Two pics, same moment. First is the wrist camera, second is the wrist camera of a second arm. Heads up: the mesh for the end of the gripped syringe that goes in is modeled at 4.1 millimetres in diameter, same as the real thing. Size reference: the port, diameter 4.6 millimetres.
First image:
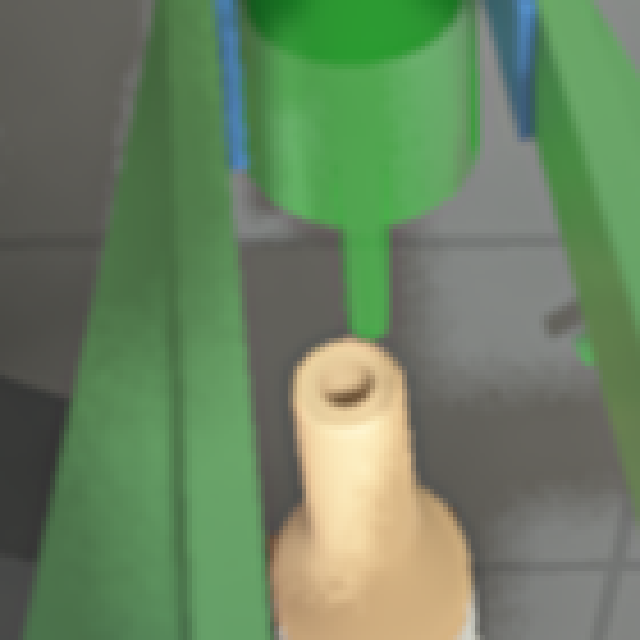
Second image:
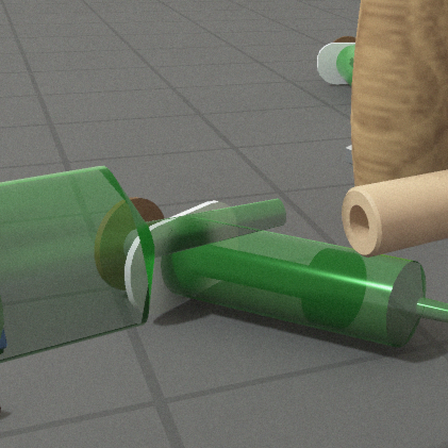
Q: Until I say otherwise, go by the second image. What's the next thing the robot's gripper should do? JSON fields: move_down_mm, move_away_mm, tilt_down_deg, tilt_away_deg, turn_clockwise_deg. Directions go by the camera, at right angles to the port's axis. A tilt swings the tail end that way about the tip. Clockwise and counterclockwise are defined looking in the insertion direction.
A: {"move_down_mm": 3.3, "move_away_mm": -1.1, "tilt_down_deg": -1, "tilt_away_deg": -4, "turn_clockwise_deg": 0}
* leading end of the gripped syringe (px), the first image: (368, 323)
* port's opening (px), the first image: (346, 383)
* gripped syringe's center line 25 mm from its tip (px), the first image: (356, 72)
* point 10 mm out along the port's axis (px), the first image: (335, 297)
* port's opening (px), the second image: (359, 222)
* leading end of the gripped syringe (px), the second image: (280, 211)
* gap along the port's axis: 9.7 mm
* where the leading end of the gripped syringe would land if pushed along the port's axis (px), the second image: (349, 198)
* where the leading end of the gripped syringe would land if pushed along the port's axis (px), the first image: (378, 406)
